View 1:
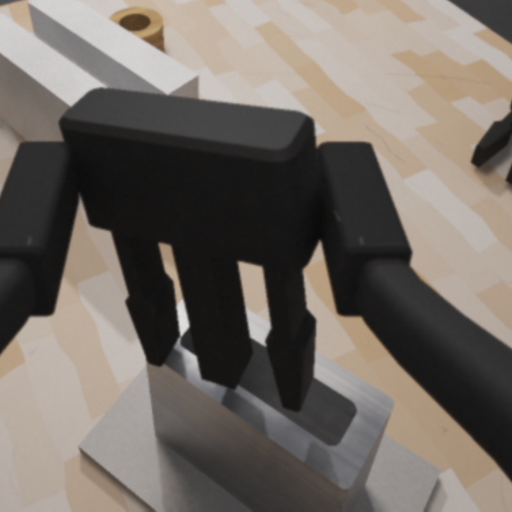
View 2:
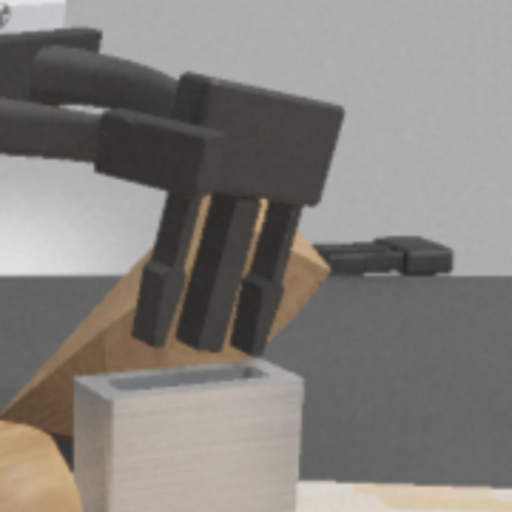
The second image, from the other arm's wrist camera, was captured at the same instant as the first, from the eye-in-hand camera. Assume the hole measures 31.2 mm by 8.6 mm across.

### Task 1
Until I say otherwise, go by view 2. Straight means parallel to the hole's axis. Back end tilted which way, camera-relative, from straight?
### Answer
Away from the camera.
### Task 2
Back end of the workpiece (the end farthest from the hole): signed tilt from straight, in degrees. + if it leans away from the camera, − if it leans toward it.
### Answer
2°
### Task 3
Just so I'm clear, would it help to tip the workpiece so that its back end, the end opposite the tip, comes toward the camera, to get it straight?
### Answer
Yes
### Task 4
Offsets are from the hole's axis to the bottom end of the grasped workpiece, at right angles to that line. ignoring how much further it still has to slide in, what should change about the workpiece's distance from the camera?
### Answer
make it closer
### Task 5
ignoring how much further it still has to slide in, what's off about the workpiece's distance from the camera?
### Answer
it's too far
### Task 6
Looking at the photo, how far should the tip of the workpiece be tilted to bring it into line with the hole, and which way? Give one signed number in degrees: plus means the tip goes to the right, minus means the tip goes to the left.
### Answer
13°
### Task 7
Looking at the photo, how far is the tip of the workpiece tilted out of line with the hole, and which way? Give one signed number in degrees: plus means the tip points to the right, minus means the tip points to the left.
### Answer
-13°
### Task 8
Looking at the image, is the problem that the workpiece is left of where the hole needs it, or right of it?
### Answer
It's right of it.
